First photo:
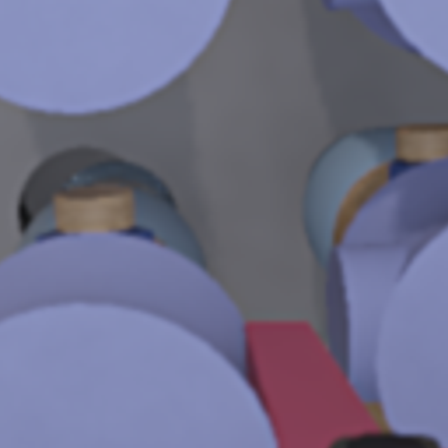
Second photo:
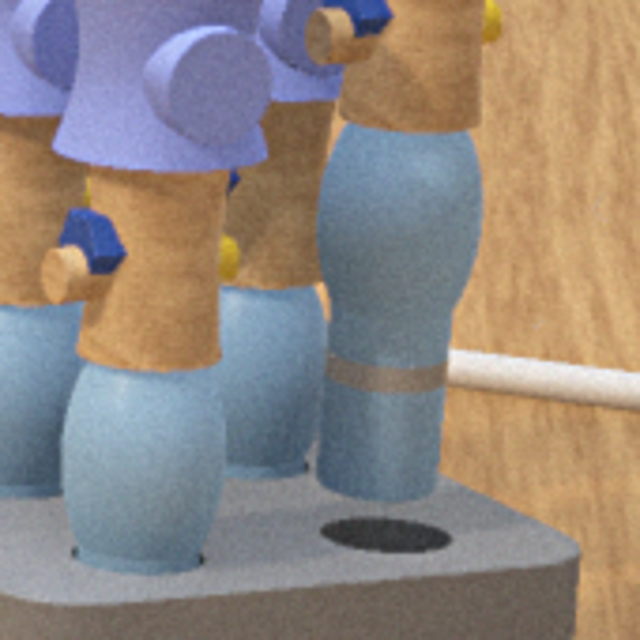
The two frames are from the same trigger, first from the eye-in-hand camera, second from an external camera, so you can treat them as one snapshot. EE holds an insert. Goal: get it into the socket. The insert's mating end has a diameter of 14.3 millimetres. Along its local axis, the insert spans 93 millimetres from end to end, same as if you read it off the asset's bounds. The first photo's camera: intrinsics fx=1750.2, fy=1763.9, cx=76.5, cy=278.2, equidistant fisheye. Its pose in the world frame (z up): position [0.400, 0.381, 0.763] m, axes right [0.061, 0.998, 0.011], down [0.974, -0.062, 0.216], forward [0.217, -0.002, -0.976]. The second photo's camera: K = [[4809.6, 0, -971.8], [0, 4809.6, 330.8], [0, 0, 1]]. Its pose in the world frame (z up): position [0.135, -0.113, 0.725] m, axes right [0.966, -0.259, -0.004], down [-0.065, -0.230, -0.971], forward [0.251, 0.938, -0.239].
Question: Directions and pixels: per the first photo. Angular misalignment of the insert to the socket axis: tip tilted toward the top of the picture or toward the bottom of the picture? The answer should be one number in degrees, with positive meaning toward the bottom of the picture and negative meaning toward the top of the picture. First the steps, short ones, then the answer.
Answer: Tip at (115, 222)
50 mm back along its center line: (104, 328)
If it were straight, that would be at (135, 330)
The difference has a component of 2.2 px toward the top of the picture
At about 11.39 px/mm, that's 2.2 / 11.39 = 0.2 mm
Its tail end leans asin(0.2 / 50) = 0° that way
=> 0
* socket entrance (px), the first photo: (83, 213)
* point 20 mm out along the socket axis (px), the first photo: (86, 247)
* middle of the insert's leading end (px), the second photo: (375, 484)
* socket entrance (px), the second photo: (386, 535)
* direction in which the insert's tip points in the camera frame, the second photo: [0.00, 0.96, 0.29]
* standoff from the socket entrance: 5.4 mm
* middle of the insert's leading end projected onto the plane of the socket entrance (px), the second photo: (373, 527)
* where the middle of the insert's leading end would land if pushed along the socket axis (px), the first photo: (114, 213)
